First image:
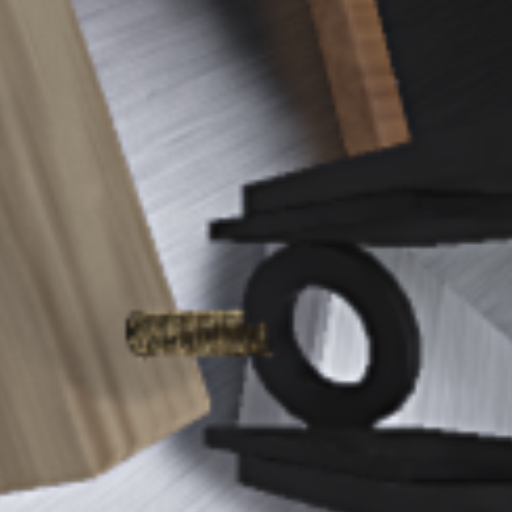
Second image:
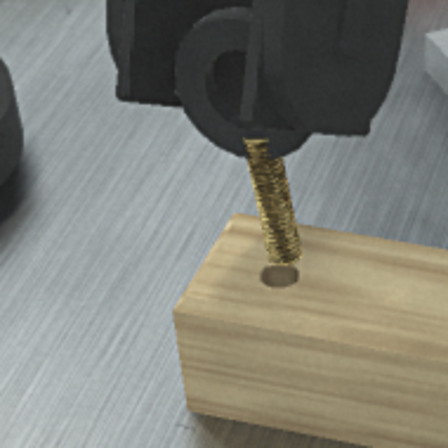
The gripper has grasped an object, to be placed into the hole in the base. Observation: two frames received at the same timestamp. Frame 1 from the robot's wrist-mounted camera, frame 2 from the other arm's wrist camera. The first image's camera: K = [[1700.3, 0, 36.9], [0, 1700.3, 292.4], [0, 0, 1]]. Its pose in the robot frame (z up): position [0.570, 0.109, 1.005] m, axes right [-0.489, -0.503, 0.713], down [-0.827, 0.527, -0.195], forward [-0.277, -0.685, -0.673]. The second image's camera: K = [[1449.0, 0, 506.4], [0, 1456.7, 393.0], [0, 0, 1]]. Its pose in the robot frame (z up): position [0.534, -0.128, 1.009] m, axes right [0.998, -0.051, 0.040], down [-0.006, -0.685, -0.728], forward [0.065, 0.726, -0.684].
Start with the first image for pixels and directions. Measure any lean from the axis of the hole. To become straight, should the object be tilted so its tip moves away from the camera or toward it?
It should be tilted so its tip moves toward the camera.
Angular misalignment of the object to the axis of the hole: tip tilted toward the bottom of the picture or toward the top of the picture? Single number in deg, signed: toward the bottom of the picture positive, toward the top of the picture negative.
-10.4
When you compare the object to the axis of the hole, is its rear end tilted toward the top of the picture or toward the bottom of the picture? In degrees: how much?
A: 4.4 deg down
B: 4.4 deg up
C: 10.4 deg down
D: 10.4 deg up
C
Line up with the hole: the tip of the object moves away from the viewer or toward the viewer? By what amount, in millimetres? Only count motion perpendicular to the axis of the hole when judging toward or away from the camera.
Away, 1.5 mm
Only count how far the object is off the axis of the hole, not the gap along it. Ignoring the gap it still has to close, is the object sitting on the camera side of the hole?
Yes
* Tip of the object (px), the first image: (143, 332)
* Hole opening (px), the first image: (141, 334)
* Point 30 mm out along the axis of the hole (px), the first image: (428, 266)
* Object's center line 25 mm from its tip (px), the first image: (376, 336)
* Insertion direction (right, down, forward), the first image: [-0.71, 0.20, 0.67]
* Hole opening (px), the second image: (279, 275)
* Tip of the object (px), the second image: (285, 257)
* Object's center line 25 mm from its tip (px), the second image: (240, 44)
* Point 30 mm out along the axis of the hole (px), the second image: (258, 34)
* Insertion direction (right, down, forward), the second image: [-0.04, 0.73, 0.68]
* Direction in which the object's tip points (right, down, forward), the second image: [0.10, 0.81, 0.57]
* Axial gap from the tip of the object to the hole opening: 1.5 mm
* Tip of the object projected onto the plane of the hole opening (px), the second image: (286, 267)
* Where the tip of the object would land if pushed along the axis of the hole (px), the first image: (131, 335)
